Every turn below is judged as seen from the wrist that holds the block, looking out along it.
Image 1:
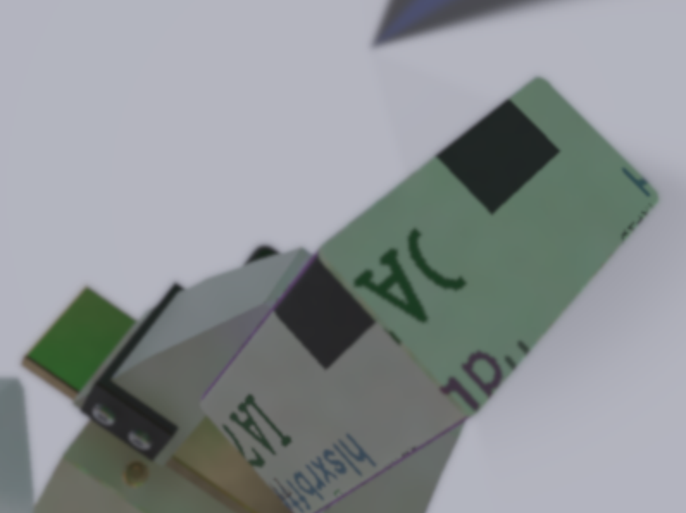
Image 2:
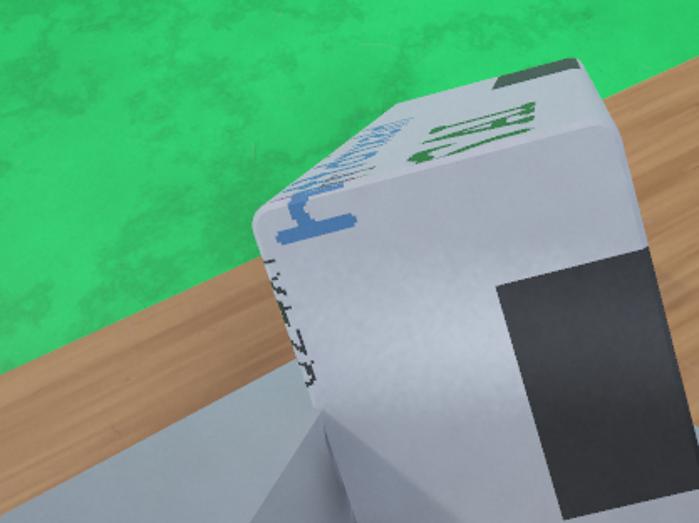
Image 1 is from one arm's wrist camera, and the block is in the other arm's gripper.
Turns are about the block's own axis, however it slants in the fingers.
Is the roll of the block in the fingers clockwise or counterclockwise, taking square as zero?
counterclockwise
